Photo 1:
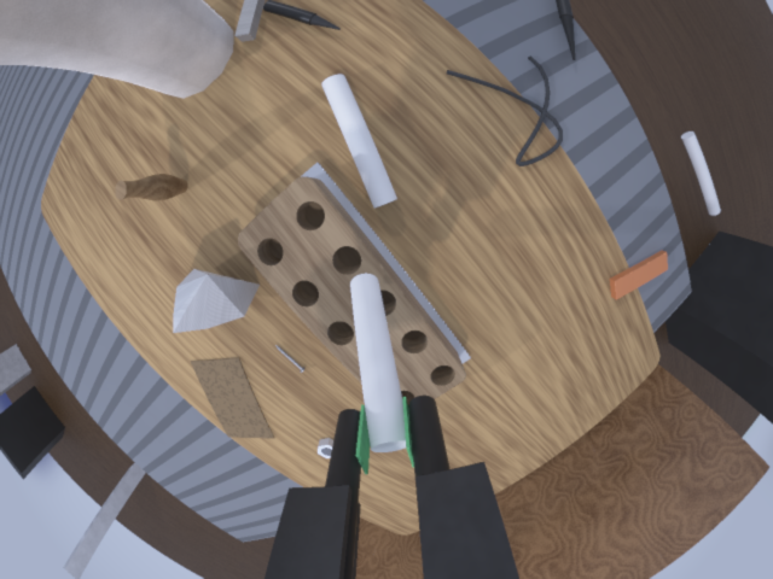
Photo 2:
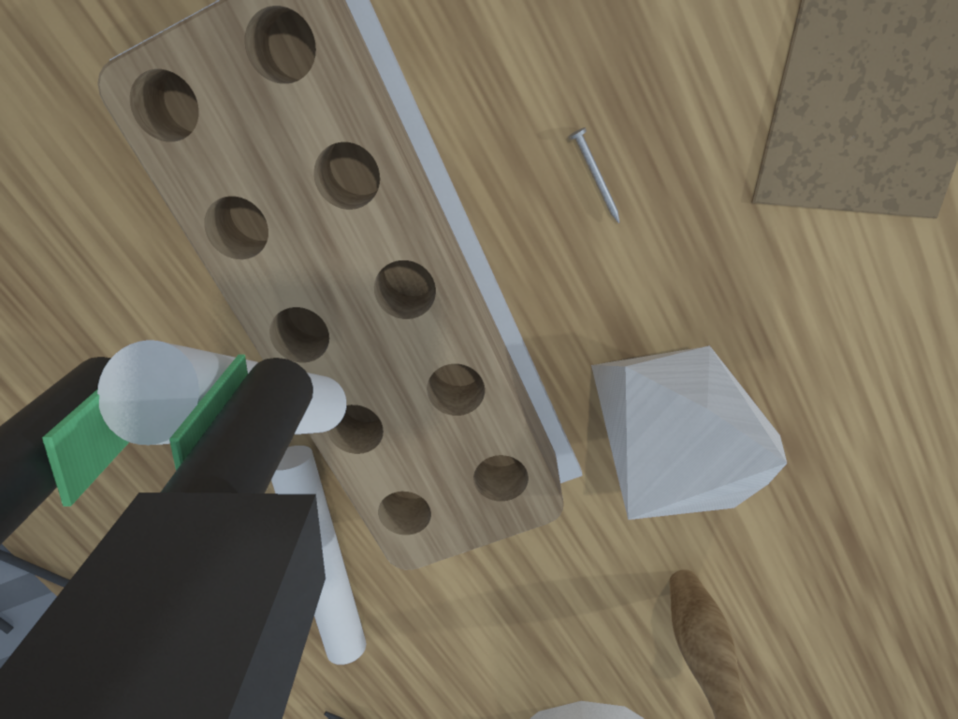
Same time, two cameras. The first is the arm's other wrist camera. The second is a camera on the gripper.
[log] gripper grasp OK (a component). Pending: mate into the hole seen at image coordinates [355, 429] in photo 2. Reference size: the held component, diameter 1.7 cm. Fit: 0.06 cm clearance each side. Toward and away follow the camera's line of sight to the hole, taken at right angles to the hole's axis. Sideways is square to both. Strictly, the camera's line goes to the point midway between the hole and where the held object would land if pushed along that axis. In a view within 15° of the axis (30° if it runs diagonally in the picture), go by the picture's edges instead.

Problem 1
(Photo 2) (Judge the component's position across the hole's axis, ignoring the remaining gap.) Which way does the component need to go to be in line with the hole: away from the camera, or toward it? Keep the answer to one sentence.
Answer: It needs to go away from the camera.
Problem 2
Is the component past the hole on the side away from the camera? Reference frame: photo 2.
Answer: No
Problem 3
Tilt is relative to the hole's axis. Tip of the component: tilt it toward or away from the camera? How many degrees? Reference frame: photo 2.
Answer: Toward, 26°
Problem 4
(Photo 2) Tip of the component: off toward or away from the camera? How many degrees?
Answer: Away, 26°
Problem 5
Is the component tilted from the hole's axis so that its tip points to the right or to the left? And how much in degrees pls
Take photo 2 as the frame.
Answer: 14 deg right
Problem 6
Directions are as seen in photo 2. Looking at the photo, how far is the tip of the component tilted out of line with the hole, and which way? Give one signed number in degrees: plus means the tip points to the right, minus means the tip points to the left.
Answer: 14°
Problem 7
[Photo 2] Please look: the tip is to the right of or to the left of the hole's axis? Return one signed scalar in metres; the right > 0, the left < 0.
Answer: -0.0134
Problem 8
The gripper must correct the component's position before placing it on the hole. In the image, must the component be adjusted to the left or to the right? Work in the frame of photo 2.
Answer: To the right
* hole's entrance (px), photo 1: x=346, y=260
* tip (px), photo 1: x=364, y=284
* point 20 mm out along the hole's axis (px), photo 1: x=342, y=268
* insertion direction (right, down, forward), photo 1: [0.00, -0.31, 0.95]
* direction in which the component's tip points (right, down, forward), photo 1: [-0.16, -0.71, 0.69]
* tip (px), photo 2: x=318, y=403
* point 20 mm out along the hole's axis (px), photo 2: x=343, y=463
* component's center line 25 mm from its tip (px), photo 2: x=291, y=402
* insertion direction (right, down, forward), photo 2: [0.02, -0.42, 0.91]
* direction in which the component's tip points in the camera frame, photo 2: [0.06, 0.08, 1.00]
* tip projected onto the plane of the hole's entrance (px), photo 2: x=325, y=389
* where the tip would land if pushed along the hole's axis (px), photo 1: x=365, y=279
